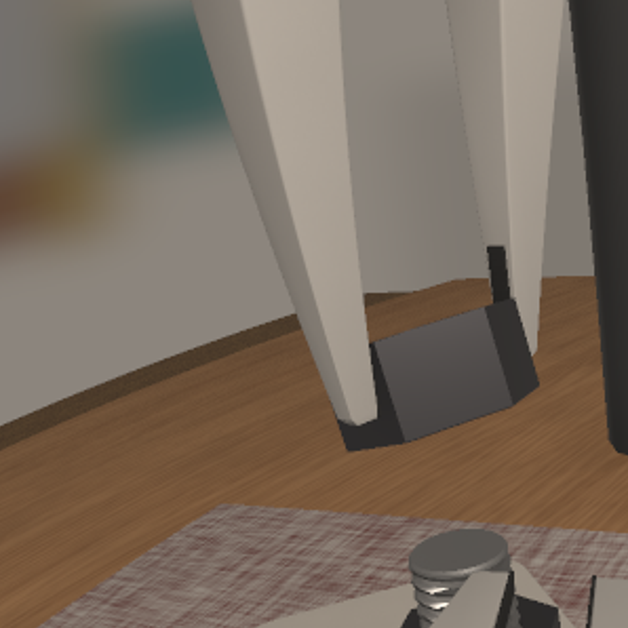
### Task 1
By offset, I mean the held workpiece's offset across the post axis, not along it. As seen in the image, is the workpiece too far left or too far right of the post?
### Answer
Too far right

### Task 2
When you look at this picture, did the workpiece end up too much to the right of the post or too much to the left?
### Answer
right

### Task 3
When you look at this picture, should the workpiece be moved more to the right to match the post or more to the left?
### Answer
left

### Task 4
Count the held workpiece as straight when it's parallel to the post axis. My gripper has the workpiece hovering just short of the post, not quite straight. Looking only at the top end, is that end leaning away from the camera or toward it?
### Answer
Away from the camera.

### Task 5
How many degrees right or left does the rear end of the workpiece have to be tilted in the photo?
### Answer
9° right.

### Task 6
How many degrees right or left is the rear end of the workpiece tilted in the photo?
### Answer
9° left.

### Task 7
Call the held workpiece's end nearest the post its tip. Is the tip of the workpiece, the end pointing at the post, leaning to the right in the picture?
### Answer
Yes
